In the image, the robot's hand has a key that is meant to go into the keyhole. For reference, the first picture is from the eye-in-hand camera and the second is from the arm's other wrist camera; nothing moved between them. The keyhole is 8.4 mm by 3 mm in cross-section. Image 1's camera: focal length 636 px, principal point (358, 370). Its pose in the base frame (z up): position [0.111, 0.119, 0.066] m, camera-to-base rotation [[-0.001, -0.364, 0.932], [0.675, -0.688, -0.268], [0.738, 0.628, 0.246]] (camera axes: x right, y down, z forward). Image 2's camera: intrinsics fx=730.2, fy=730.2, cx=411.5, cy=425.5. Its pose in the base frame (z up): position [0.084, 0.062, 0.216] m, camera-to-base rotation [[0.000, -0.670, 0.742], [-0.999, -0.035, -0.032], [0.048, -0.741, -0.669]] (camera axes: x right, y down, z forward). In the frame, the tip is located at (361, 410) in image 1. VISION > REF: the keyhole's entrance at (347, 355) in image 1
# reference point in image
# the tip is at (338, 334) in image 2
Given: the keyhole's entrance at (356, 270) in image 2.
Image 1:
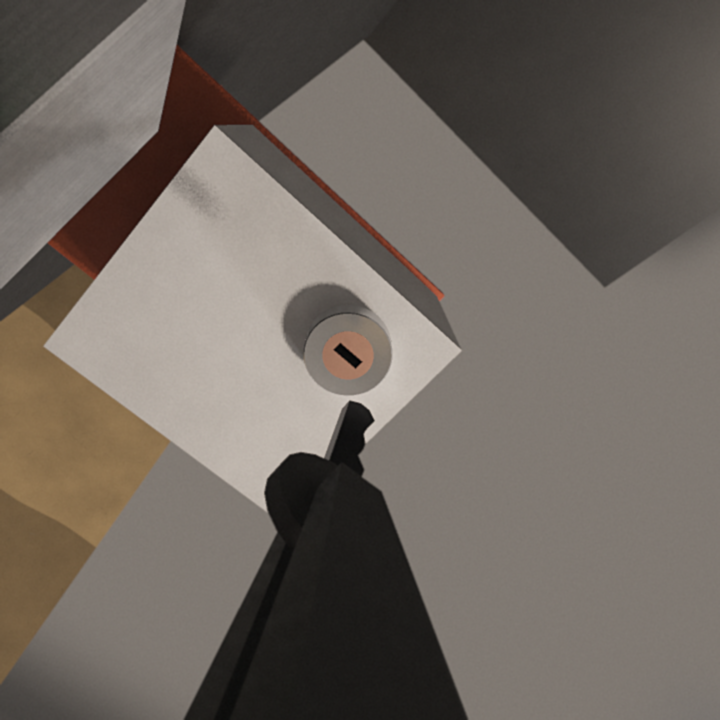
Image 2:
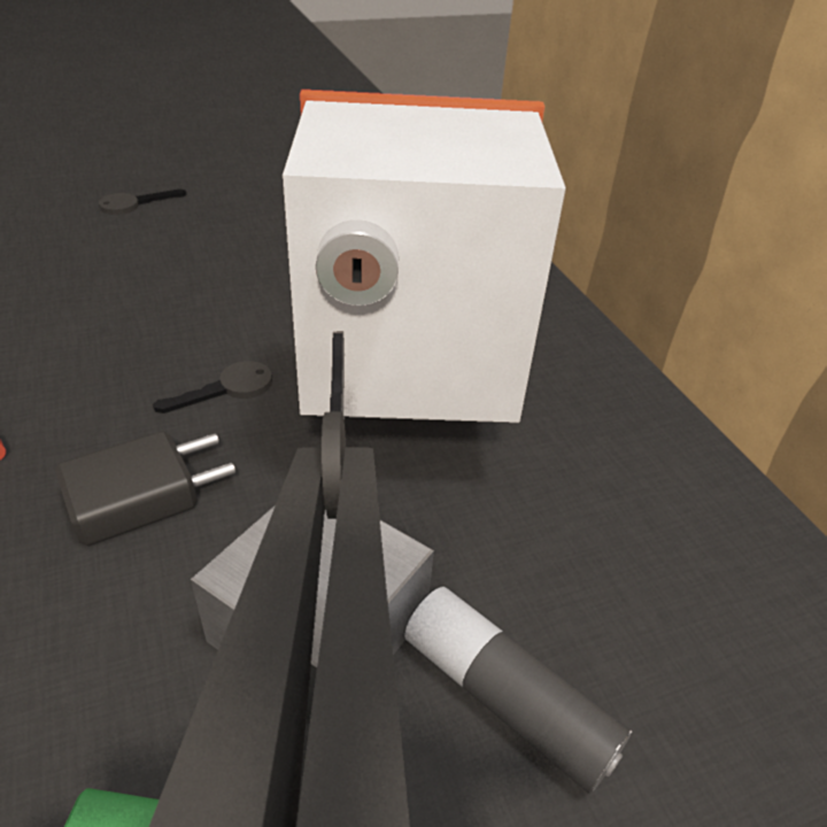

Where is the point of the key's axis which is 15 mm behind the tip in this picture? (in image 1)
(353, 439)
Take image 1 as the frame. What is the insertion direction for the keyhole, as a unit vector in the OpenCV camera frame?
[0.00, -0.36, 0.93]
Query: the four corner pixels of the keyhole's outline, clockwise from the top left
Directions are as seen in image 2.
(351, 257), (361, 258), (361, 283), (352, 282)
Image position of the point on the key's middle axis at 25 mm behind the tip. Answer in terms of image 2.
(336, 405)
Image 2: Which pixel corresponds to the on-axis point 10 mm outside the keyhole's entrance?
(354, 288)
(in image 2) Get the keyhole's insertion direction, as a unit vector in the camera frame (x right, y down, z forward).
[0.00, -0.67, 0.74]
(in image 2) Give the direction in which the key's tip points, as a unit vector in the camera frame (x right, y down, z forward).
[-0.05, -0.75, 0.66]
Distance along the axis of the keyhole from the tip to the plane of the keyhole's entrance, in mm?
36 mm
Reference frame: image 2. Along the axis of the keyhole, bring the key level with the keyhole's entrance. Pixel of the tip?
(347, 263)
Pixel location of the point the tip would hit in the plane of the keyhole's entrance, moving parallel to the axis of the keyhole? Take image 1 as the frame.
(360, 354)
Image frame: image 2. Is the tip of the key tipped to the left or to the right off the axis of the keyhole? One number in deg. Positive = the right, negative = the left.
-4
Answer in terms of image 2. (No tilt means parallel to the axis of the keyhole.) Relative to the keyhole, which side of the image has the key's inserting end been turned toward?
Left
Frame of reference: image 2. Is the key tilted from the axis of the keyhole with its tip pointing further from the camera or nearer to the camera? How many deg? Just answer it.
6° nearer
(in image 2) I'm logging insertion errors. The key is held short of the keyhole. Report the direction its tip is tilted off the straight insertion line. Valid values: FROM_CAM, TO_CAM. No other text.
TO_CAM
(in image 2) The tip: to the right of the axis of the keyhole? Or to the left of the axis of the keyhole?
Left
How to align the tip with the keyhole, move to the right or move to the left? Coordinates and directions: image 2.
Right
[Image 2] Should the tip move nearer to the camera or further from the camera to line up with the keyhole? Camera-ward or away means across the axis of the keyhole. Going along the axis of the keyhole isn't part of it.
Further
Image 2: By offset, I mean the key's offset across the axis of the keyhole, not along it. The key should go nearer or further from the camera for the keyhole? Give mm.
Further, 2 mm.
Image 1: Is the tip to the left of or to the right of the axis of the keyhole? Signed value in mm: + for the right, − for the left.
+4
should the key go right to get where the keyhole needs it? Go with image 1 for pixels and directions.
no
